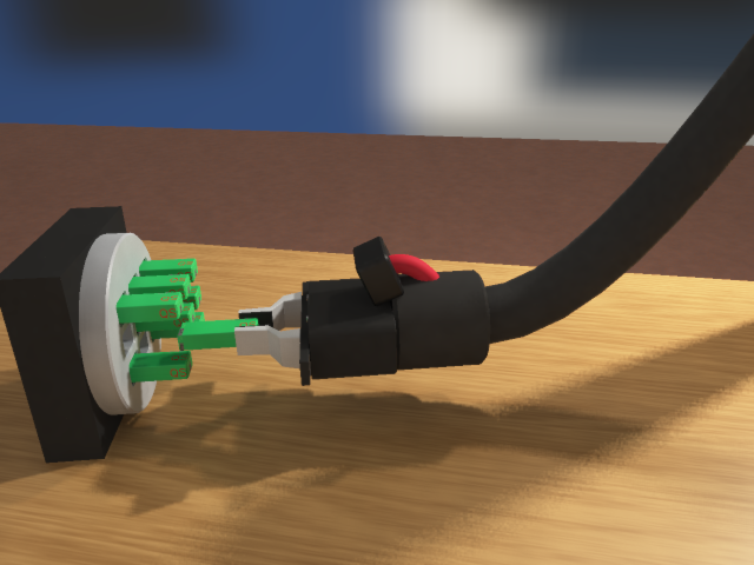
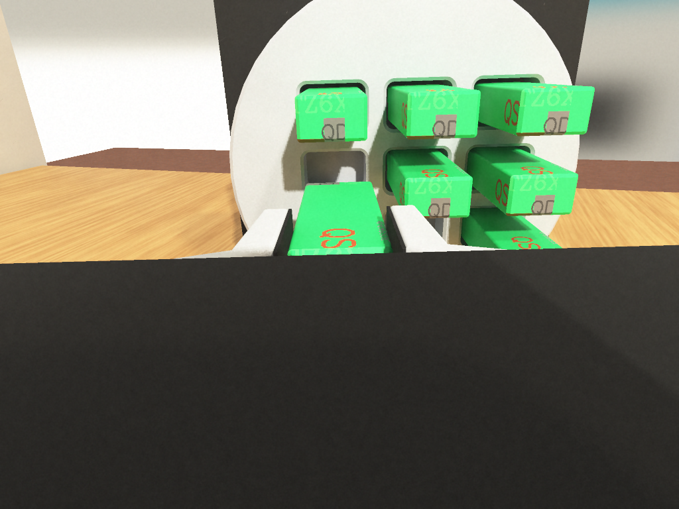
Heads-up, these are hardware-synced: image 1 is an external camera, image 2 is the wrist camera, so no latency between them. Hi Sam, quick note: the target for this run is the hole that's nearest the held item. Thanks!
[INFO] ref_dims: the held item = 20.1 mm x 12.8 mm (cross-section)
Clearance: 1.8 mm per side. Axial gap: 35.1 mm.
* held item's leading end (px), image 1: (180, 336)
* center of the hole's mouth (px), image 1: (129, 339)
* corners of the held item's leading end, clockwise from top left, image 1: (181, 323), (183, 336), (179, 349), (176, 336)
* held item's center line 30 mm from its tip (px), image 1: (222, 333)
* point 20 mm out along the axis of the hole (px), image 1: (158, 337)
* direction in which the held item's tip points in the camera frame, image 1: [-0.99, 0.06, -0.09]
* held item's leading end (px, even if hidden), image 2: (339, 201)
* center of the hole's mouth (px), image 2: (335, 173)
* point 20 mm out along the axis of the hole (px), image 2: (334, 186)
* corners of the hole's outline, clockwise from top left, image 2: (302, 152), (365, 151), (366, 193), (305, 195)
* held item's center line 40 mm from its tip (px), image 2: (340, 251)
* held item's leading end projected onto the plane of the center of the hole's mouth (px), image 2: (338, 176)
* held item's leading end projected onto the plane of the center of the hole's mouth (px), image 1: (130, 339)
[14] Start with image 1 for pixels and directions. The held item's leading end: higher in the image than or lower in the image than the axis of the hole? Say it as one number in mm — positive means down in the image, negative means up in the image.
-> 0.3
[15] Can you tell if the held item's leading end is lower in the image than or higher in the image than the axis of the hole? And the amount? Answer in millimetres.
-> lower, 0.3 mm
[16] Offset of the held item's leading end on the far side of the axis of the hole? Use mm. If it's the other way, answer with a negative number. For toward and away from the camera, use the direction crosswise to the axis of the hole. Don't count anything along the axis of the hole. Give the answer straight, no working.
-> 1.8
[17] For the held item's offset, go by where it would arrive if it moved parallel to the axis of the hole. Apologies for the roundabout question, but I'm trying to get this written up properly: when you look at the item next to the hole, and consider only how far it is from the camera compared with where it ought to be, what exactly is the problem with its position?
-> It's too far from the camera
